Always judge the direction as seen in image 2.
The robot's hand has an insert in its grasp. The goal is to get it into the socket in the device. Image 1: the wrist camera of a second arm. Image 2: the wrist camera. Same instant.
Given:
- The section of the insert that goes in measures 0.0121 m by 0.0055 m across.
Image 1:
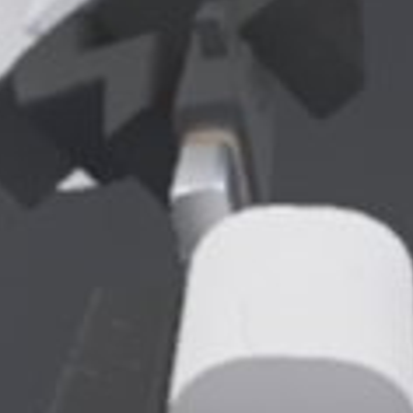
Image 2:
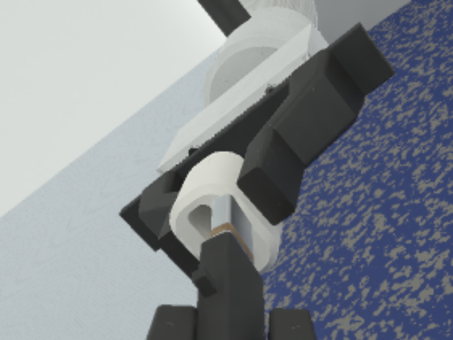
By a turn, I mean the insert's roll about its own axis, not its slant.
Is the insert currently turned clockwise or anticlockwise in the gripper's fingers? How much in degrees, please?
Anticlockwise, 31°

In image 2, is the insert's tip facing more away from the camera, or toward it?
Away
